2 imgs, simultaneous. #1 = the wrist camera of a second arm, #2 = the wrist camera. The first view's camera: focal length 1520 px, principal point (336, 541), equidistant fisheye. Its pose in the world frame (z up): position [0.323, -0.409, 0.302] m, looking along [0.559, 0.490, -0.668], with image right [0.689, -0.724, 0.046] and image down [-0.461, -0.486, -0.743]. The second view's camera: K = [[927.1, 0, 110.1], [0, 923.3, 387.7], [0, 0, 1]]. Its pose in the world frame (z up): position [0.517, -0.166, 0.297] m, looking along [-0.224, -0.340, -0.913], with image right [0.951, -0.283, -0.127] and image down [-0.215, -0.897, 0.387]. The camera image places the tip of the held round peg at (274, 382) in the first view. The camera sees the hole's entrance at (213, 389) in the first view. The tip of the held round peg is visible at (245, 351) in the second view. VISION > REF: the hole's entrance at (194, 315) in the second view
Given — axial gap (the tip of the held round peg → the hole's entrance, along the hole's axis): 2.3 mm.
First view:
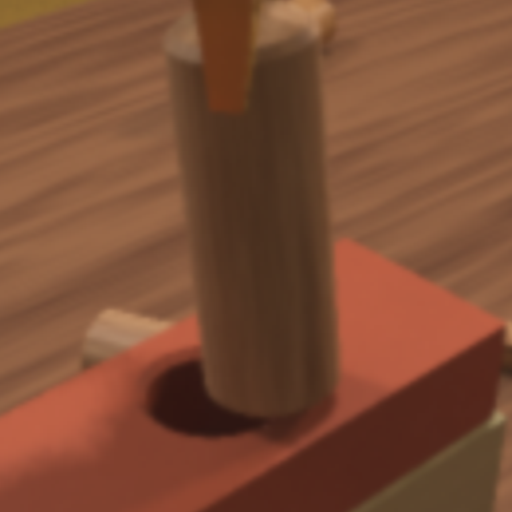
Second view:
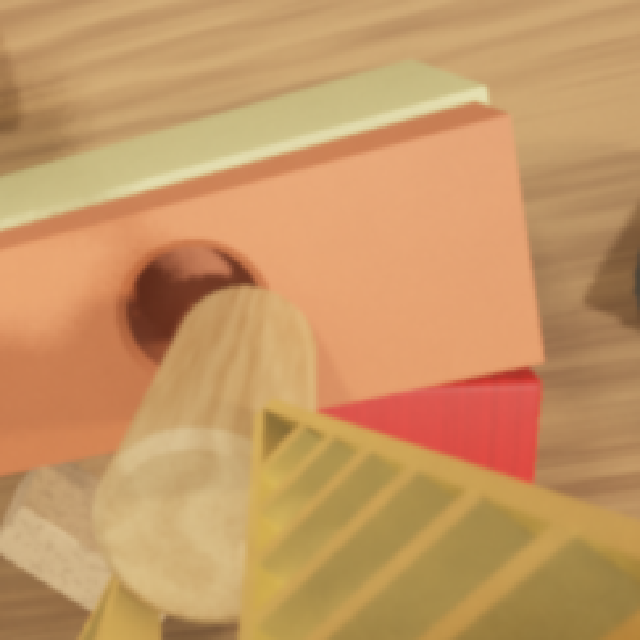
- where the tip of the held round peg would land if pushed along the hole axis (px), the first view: (273, 391)
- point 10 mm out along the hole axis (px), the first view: (212, 349)
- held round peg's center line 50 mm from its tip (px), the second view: (221, 447)
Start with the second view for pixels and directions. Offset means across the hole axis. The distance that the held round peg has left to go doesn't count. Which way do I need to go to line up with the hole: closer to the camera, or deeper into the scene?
Closer to the camera.
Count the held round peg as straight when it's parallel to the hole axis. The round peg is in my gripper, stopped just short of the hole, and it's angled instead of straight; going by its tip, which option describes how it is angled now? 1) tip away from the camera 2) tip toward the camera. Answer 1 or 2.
1
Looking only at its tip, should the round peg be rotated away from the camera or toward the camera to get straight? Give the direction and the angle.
Toward the camera, 3°
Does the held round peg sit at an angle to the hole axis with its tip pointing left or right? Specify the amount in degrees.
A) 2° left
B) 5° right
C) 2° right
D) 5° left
B
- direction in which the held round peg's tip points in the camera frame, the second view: [0.21, -0.33, 0.92]
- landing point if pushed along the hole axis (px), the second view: (245, 347)
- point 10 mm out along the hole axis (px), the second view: (191, 331)
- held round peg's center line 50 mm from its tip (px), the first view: (253, 164)
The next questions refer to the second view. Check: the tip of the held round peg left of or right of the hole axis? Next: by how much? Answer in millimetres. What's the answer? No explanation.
right, 10.9 mm
